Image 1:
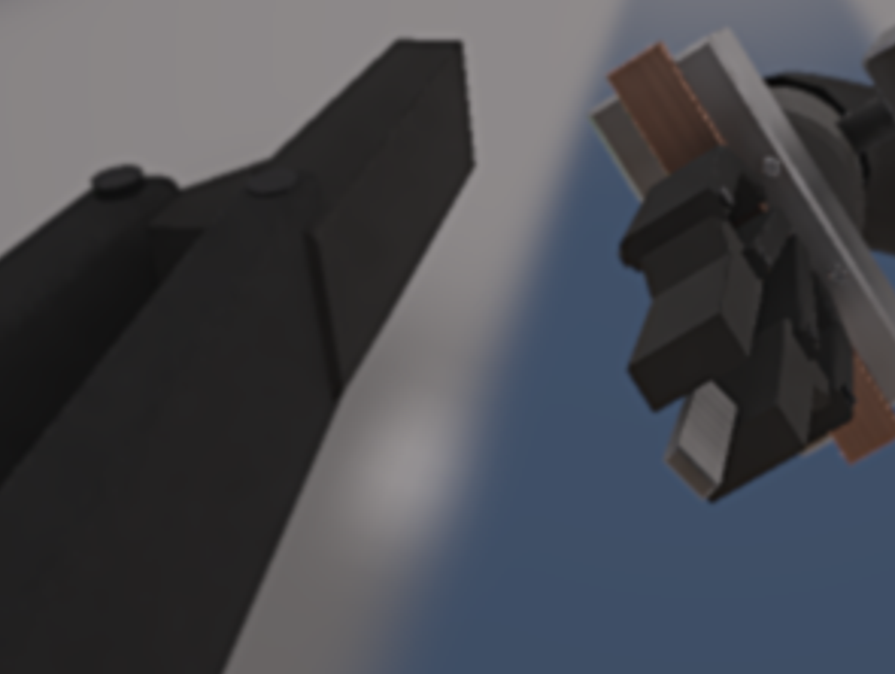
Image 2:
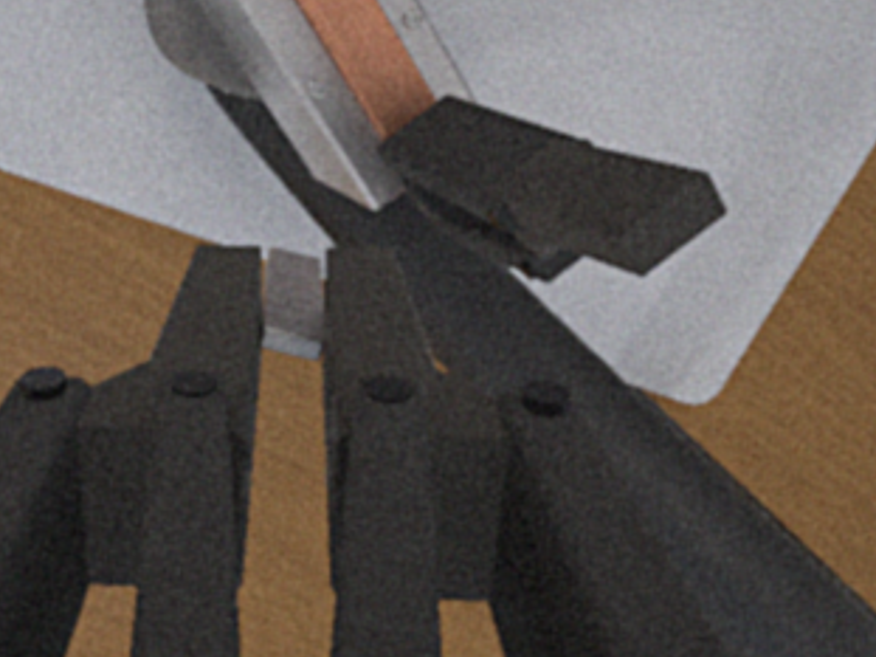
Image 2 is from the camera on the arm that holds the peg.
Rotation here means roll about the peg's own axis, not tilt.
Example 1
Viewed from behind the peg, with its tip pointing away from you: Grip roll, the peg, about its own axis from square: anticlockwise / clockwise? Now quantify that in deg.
clockwise, 14°
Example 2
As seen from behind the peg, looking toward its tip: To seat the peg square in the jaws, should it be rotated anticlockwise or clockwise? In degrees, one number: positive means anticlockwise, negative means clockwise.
14
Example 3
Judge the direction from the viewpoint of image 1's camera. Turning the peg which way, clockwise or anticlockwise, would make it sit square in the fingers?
clockwise
